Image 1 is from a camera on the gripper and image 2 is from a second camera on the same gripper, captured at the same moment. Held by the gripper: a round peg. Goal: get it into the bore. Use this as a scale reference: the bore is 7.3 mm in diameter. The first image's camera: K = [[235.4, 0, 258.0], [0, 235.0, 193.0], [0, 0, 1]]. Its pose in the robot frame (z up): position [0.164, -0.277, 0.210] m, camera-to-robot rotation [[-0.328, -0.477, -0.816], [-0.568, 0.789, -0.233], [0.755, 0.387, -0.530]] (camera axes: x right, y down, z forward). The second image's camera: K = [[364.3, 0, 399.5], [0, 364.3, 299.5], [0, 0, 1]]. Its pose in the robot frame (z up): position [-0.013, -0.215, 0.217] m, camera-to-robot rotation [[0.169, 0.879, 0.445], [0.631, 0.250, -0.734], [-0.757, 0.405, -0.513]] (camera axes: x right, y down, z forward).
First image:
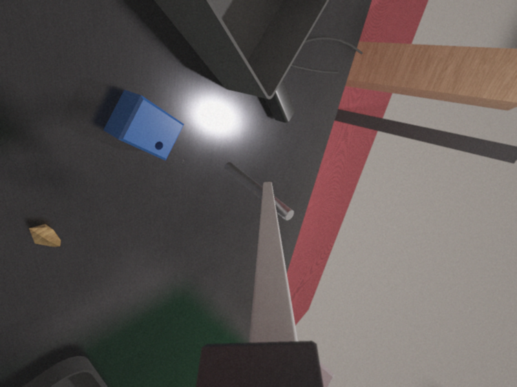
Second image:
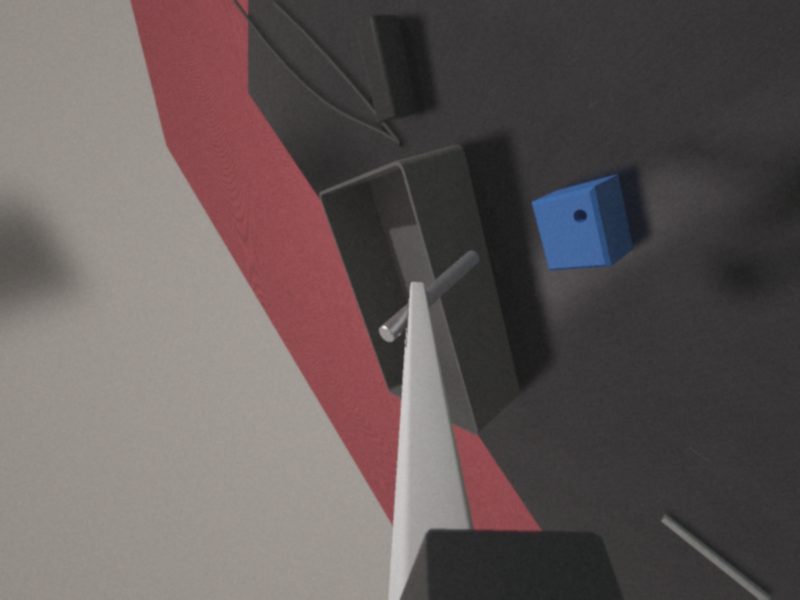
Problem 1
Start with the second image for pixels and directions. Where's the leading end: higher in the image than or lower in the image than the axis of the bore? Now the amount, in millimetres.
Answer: 7 mm higher
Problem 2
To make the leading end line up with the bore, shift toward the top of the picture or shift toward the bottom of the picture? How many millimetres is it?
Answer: 7 mm down
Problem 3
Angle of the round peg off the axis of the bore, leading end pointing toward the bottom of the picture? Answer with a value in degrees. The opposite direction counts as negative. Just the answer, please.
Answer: -9
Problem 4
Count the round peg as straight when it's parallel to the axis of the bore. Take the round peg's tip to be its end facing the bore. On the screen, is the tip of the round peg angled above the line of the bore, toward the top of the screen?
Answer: Yes
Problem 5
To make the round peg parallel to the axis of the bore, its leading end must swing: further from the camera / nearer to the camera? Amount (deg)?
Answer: 7 degrees nearer
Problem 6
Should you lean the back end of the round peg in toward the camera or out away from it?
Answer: away
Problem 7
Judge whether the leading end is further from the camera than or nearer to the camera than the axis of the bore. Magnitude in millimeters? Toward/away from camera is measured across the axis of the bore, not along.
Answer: 8 mm further
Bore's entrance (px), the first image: x=159, y=145
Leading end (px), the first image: x=228, y=166
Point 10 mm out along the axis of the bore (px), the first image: x=165, y=149
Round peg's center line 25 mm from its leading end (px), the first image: x=249, y=183
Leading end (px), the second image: x=473, y=257
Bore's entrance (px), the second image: x=580, y=216
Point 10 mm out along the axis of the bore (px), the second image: x=570, y=221
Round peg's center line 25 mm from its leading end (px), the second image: x=442, y=284
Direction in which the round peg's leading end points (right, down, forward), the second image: [0.61, -0.50, 0.61]
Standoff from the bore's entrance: 73 mm
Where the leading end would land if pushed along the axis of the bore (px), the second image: x=560, y=210
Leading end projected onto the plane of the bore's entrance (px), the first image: x=169, y=138
